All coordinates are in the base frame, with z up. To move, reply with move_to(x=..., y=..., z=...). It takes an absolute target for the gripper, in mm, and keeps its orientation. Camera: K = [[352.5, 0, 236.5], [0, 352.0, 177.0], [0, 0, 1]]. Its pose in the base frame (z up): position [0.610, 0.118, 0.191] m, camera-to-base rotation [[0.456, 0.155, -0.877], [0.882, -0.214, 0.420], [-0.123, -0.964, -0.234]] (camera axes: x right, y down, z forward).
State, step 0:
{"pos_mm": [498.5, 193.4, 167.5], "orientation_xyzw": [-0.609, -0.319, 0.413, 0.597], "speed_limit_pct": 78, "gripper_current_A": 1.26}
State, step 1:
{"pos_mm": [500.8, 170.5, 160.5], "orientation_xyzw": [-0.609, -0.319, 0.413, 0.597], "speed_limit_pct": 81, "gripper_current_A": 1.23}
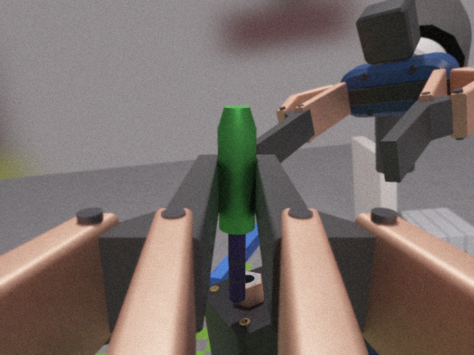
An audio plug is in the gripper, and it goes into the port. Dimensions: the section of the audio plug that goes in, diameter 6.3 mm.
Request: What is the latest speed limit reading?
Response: 81%
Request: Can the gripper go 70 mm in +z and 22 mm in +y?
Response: move_to(x=500.8, y=192.5, z=230.5)
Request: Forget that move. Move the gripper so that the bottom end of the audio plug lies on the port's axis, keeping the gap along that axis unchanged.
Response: move_to(x=489.4, y=180.9, z=160.5)
